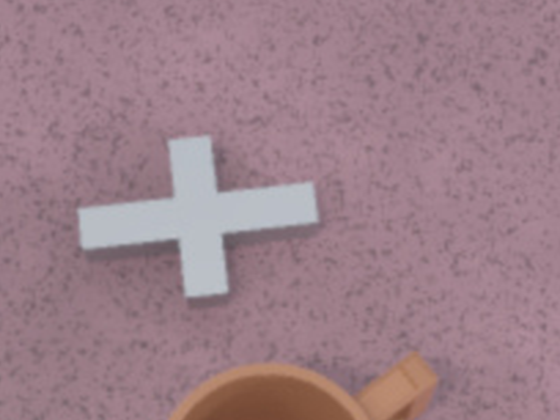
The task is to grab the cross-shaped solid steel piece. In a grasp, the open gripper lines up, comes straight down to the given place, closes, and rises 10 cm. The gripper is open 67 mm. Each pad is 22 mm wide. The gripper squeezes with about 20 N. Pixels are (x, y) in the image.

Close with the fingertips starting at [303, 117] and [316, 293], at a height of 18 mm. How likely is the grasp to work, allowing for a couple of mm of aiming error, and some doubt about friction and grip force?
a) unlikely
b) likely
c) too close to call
c
